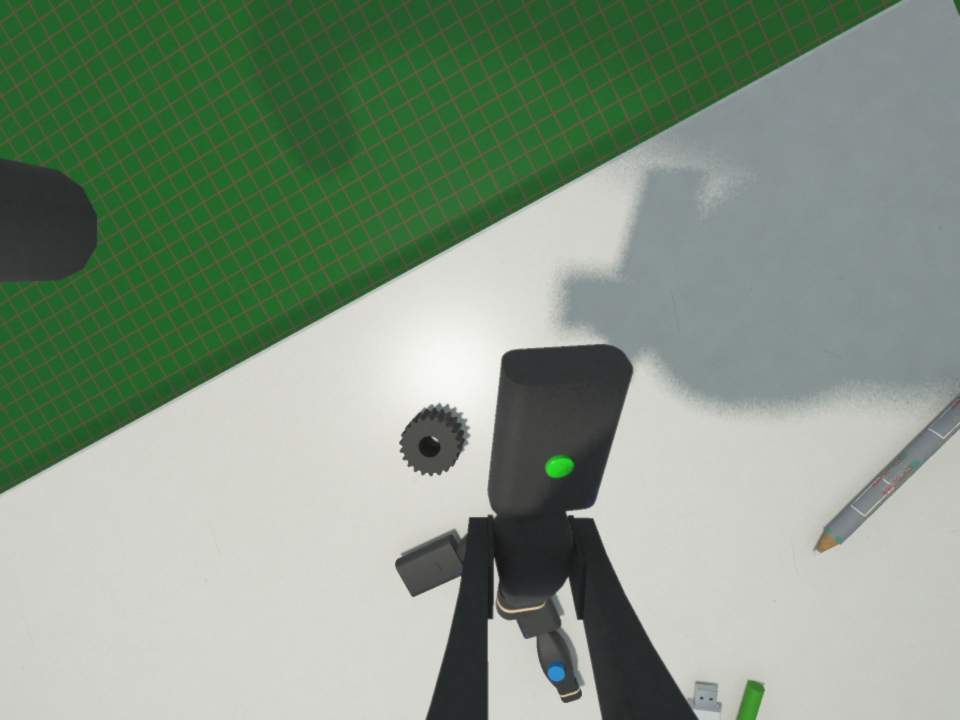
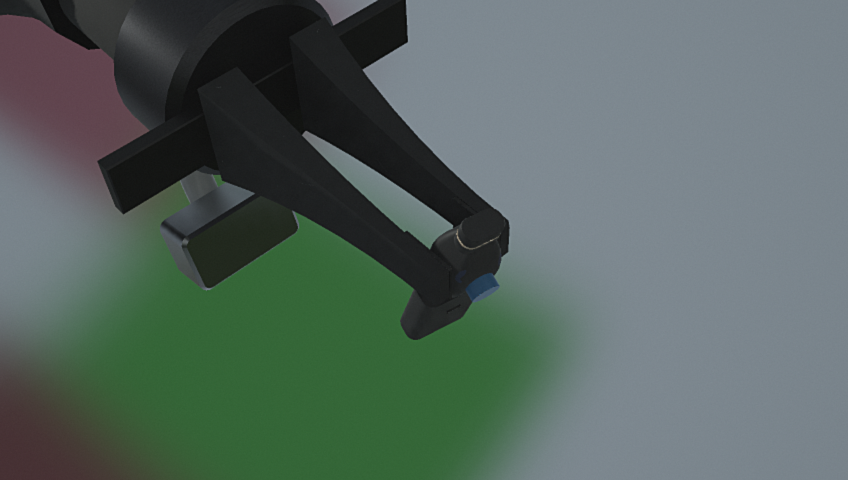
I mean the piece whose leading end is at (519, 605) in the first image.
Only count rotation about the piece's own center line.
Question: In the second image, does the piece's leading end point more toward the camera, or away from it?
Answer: Toward
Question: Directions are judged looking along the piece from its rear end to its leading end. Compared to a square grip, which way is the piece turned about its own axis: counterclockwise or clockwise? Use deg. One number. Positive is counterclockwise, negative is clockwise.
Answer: 11
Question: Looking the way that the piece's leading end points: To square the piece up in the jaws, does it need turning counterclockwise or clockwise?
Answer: Clockwise
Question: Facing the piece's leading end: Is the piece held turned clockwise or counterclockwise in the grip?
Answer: Clockwise
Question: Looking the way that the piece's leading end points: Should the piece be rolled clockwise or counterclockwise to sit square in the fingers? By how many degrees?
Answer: 11° clockwise
